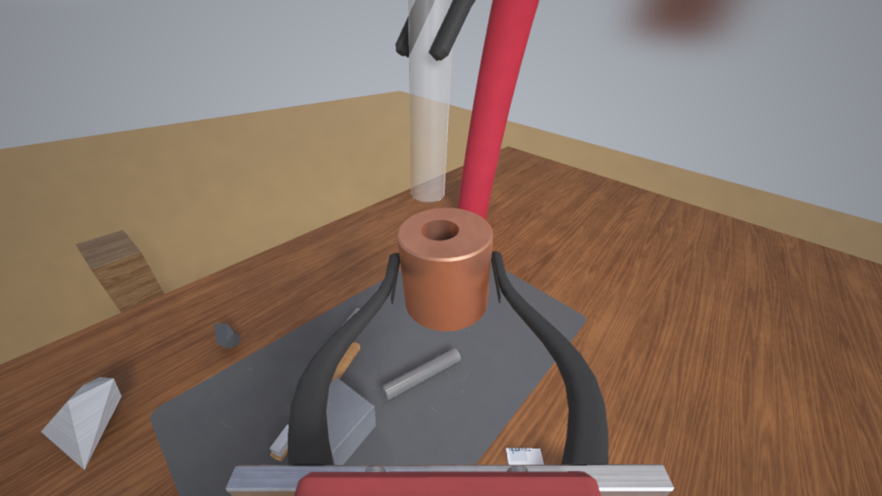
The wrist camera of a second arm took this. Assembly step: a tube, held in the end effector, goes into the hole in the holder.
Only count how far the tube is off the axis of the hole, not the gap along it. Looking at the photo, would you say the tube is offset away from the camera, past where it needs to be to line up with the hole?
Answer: No
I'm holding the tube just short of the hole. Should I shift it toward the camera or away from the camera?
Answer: I should shift it away from the camera.
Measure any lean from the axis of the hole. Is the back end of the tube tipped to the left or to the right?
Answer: right
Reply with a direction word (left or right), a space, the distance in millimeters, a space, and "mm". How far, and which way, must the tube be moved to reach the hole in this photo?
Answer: right 5.1 mm
